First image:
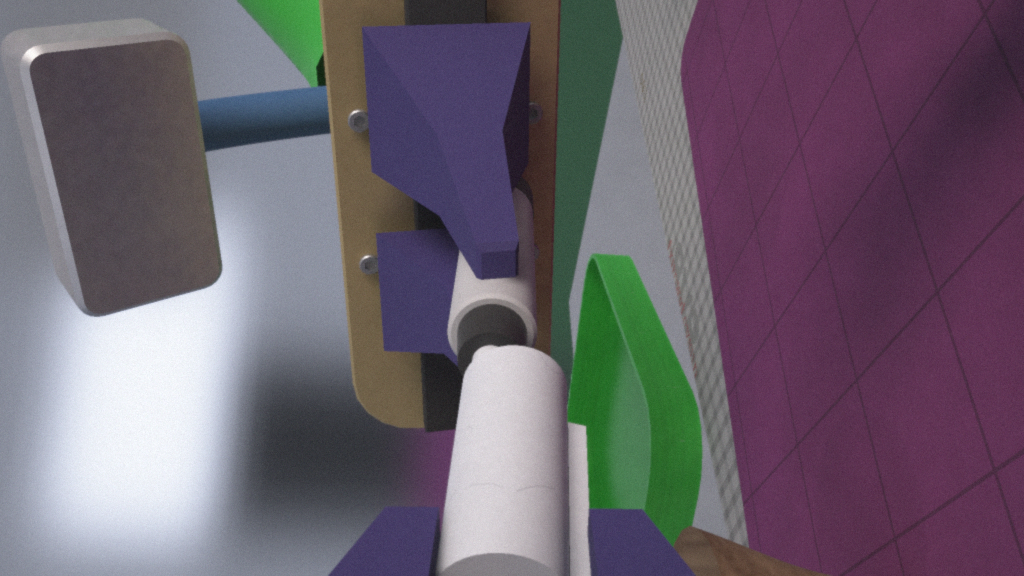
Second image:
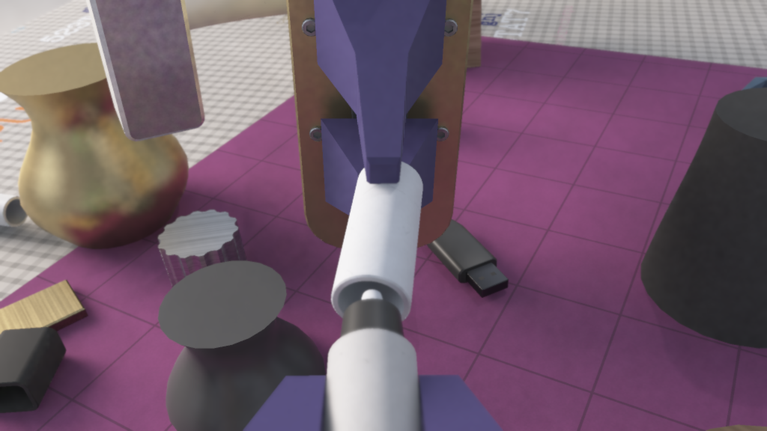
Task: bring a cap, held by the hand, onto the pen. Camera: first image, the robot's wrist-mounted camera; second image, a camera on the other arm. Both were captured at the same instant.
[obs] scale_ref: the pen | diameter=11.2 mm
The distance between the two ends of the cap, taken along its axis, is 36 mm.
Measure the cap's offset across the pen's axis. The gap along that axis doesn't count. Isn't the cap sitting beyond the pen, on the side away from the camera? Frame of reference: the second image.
Yes

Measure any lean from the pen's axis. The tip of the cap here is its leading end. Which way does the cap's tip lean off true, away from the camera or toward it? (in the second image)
Away

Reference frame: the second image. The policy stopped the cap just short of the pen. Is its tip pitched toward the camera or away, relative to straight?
Its tip is pitched away from the camera.

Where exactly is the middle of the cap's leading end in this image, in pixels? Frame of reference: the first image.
x=514, y=385

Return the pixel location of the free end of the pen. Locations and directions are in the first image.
x=489, y=381

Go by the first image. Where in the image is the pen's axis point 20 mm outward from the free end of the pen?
x=484, y=467

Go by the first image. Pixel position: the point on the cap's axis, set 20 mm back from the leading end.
x=508, y=489

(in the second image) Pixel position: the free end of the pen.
x=372, y=296

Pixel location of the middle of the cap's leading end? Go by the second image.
x=370, y=304

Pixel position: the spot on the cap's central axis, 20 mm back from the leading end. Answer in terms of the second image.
x=382, y=232

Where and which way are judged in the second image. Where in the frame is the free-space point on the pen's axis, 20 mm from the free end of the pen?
x=371, y=225

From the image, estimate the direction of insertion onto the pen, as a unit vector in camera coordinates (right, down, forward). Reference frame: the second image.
[0.02, 0.62, -0.79]

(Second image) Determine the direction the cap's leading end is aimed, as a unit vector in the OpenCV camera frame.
[-0.11, 0.64, -0.76]

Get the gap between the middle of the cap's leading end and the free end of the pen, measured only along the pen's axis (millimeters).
1.6 mm

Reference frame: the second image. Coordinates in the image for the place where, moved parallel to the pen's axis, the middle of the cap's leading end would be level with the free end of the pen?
x=370, y=310

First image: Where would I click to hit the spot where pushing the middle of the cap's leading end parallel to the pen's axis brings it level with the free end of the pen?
x=514, y=379

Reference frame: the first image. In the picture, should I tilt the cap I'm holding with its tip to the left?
Yes

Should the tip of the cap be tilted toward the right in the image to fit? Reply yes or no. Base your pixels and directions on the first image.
no

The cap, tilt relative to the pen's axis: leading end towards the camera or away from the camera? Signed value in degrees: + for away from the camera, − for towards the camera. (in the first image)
-7

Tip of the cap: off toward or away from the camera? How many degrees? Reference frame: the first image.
Toward, 7°
